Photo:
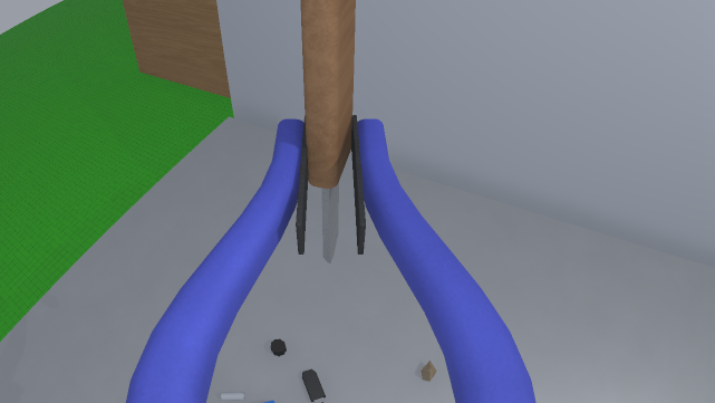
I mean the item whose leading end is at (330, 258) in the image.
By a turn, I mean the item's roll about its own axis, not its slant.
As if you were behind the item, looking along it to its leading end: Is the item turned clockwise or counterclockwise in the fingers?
clockwise
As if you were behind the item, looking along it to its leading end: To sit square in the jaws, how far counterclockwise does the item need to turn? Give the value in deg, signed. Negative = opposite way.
15
